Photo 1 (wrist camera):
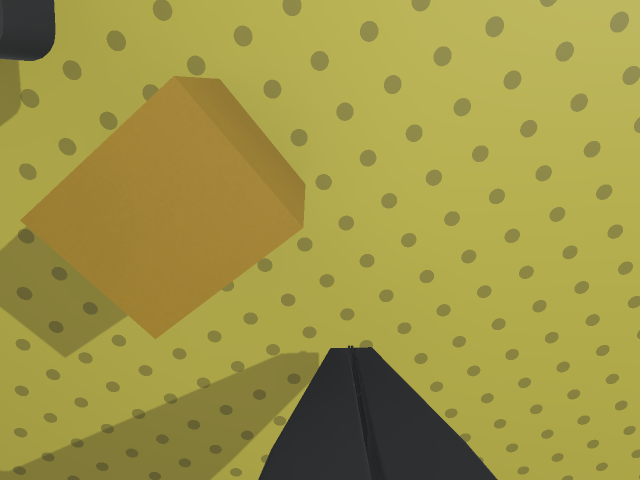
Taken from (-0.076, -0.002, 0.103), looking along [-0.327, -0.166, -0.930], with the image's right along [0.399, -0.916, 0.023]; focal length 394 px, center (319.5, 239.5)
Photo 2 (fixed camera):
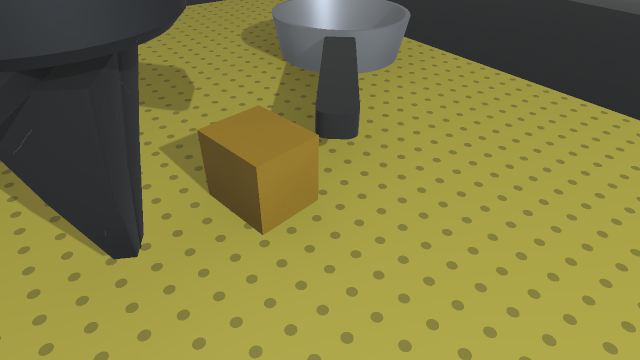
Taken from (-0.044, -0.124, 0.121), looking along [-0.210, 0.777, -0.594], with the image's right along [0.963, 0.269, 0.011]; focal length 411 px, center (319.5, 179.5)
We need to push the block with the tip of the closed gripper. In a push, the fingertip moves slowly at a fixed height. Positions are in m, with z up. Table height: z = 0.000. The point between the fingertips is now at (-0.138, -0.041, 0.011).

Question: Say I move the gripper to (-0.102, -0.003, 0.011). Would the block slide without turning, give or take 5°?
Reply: No.

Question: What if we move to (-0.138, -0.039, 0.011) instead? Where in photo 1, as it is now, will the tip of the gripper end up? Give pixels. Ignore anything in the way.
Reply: (344, 354)

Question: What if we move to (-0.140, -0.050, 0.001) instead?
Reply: (372, 350)

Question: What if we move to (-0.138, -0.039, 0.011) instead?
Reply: (344, 354)
